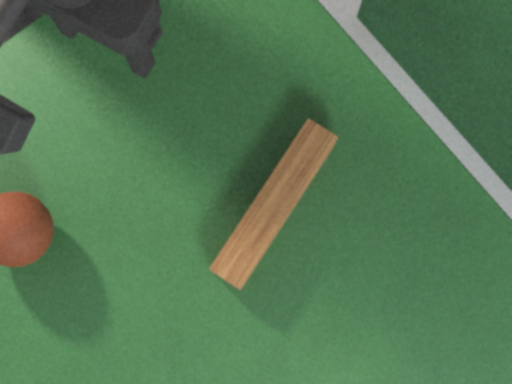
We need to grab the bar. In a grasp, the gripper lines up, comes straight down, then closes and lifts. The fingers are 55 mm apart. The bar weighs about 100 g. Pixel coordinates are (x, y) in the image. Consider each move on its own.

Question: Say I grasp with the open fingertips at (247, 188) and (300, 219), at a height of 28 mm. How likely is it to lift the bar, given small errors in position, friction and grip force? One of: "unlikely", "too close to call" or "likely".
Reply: too close to call

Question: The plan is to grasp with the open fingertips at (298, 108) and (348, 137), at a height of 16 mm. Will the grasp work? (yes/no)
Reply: no

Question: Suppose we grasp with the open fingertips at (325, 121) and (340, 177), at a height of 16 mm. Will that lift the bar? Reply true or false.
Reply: false

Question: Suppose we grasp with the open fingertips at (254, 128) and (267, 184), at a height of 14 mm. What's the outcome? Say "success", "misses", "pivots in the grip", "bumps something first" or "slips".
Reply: bumps something first

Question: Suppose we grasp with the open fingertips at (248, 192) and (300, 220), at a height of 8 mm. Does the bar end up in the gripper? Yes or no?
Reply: Yes

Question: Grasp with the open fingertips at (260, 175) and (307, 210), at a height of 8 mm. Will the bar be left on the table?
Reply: No

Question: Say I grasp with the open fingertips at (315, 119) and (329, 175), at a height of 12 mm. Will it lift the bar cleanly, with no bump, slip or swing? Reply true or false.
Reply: false

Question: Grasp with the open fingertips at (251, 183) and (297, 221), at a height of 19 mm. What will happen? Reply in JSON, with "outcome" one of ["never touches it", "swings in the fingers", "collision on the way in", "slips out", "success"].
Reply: {"outcome": "success"}

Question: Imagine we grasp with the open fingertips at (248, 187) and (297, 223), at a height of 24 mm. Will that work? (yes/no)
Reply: yes

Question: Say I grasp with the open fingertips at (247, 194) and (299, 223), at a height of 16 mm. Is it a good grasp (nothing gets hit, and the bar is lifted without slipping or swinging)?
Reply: Yes.
